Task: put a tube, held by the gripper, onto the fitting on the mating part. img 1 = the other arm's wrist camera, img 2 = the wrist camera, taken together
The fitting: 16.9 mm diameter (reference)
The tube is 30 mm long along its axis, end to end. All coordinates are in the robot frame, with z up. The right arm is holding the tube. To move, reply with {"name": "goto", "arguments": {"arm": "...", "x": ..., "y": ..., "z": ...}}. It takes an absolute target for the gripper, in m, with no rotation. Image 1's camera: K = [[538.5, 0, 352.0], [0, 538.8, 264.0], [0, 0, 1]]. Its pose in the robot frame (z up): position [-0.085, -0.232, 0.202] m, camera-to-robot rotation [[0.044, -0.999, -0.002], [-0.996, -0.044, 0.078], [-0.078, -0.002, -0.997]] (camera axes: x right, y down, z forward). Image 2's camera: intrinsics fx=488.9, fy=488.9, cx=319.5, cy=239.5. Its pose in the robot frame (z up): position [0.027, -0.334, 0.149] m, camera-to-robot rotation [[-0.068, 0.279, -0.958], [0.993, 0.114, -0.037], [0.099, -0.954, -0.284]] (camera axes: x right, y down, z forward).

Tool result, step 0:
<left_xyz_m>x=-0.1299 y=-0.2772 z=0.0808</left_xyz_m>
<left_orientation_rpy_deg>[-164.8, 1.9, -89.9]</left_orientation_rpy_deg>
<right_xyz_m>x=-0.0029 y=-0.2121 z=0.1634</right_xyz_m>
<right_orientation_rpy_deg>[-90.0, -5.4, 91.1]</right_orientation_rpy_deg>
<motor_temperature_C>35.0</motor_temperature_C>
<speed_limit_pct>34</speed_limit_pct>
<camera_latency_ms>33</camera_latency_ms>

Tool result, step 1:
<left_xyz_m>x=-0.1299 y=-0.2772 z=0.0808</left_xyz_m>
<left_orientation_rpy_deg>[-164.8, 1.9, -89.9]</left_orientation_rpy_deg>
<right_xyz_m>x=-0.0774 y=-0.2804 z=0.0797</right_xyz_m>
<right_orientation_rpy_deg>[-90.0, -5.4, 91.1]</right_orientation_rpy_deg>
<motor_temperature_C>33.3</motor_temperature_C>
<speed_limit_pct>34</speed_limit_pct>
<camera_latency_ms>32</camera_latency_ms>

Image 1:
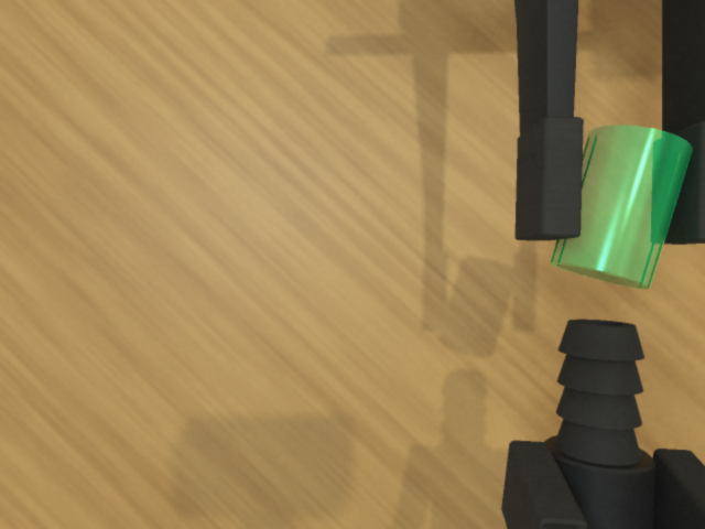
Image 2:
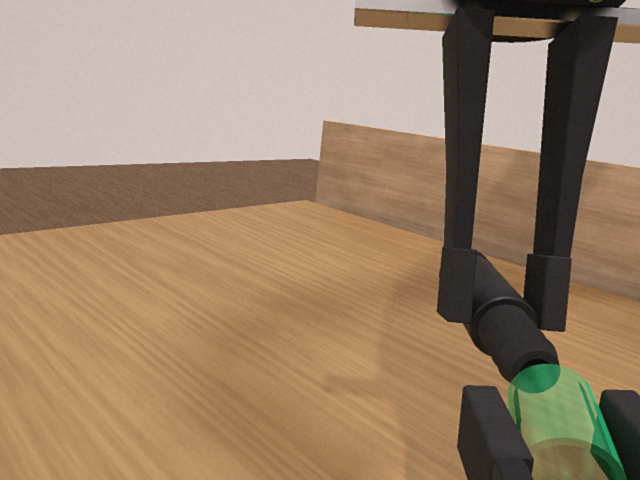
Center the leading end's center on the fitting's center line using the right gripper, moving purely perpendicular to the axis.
{"name": "goto", "arguments": {"arm": "right", "x": -0.0774, "y": -0.2807, "z": 0.0817}}

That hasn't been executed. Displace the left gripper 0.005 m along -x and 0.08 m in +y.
{"name": "goto", "arguments": {"arm": "left", "x": -0.1349, "y": -0.1972, "z": 0.0808}}
